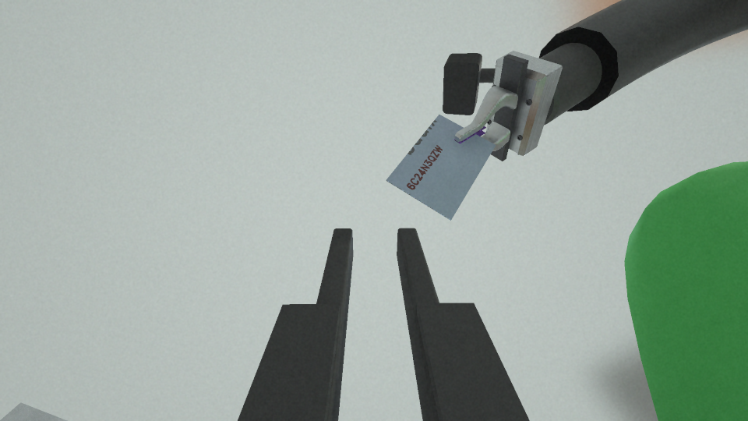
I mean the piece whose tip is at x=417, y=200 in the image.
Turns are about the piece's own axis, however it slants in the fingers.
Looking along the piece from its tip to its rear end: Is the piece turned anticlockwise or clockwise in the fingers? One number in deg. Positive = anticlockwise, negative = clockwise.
-20
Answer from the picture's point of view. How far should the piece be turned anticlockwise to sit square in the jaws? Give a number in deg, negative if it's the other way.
20
